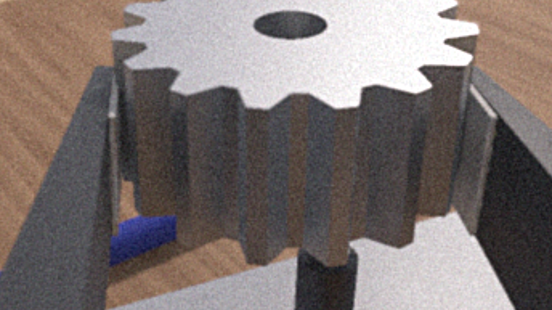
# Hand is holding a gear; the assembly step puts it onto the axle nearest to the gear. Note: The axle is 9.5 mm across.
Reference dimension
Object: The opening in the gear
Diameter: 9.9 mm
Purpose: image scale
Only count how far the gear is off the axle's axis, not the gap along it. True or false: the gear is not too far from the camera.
True
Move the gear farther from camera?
Yes
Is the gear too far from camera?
No
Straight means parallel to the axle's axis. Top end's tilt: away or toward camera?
toward
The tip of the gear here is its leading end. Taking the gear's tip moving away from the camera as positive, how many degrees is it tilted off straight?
2°
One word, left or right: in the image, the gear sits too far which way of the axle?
left
